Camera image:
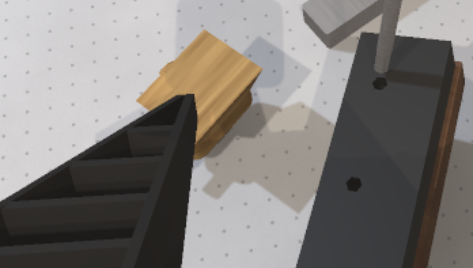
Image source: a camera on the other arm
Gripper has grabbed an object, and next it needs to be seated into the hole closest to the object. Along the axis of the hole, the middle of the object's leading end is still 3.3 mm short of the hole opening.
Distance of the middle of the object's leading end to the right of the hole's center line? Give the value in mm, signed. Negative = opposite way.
1.7

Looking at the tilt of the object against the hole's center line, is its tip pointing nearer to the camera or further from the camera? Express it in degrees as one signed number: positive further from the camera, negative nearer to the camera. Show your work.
Tip at (381, 68)
20 mm back along its center line: (387, 30)
If it were straight, that would be at (367, 29)
The difference has a component of 6.7 px nearer to the camera
At about 3.23 px/mm, that's 6.7 / 3.23 = 2.1 mm
Its back end leans asin(2.1 / 20) = 6° that way, so its tip points further from the camera
Final answer: 6

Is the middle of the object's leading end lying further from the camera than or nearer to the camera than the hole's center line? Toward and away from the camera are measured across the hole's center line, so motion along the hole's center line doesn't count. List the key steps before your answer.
Tip at (381, 68), hole at (379, 83)
Gap along the axis ≈ 3.3 mm
Pushed straight in, it lands at (382, 74)
Its miss has a component of 7.9 px further from the camera
Scale that way ≈ 3.04 px/mm
Offset = 7.9 / 3.04 = 2.6 mm
Final answer: further

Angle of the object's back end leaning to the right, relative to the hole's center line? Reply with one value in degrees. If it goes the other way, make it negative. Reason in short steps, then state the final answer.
Tip at (381, 68)
20 mm back along its center line: (387, 30)
If it were straight, that would be at (367, 29)
The difference has a component of 18.3 px to the right
At about 3.91 px/mm, that's 18.3 / 3.91 = 4.7 mm
Its back end leans asin(4.7 / 20) = 14° that way, so its tip points to the left
Final answer: 14
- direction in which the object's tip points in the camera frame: [-0.08, 0.44, 0.90]
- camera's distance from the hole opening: 21.6 cm
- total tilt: 15 degrees
